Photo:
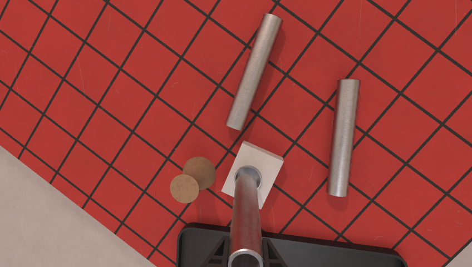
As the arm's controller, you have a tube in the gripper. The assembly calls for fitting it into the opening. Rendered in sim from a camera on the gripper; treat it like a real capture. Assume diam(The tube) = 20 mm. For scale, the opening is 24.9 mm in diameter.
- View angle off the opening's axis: 18.2°
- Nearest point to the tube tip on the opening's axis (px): (247, 183)
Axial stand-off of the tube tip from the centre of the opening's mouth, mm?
Unclear at this size: about 0 to 16 mm. A closer look would settle it.
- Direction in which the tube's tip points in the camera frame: [0.04, -0.21, 0.98]
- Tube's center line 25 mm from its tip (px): (245, 195)
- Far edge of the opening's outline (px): (244, 191)
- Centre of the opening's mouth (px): (247, 179)
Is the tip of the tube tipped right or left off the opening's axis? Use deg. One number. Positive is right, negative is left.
-5.9
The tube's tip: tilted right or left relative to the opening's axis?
Left
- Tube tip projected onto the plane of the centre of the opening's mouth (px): (246, 180)
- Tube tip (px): (246, 183)
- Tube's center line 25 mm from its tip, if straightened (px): (243, 193)
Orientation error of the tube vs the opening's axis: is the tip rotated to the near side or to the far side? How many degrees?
Near side, 3.2°
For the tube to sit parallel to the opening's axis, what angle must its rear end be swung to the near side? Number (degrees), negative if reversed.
3.2
